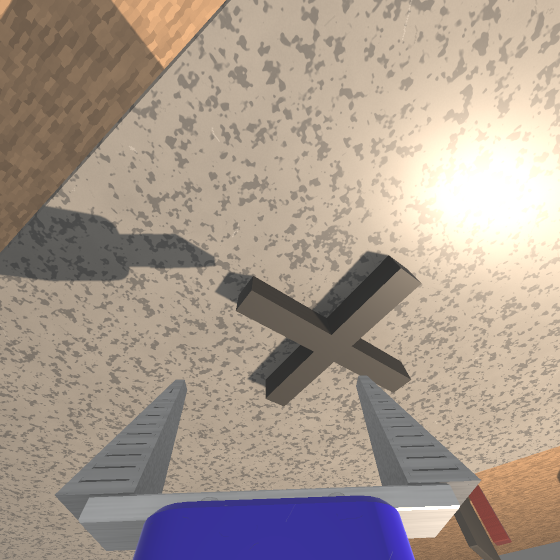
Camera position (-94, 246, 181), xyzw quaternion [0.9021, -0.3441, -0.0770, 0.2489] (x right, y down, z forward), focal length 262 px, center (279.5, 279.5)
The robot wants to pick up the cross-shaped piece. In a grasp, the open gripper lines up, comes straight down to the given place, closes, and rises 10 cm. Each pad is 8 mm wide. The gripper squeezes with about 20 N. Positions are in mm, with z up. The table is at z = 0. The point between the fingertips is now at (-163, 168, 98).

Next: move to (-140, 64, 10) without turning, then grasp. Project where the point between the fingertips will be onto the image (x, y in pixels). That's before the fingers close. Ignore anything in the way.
(369, 344)

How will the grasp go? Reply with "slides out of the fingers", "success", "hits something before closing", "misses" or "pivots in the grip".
hits something before closing

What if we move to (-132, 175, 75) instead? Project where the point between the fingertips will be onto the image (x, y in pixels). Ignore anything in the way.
(308, 309)

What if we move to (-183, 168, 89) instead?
(245, 385)

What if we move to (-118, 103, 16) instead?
(370, 308)

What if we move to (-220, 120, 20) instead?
(260, 364)
